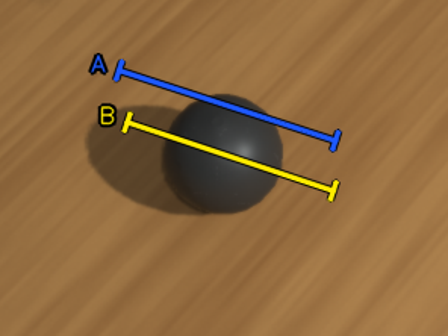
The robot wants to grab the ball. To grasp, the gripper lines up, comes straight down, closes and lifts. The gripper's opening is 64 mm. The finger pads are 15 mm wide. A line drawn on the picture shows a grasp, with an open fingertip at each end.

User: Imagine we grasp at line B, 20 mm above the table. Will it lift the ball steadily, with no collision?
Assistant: Yes.
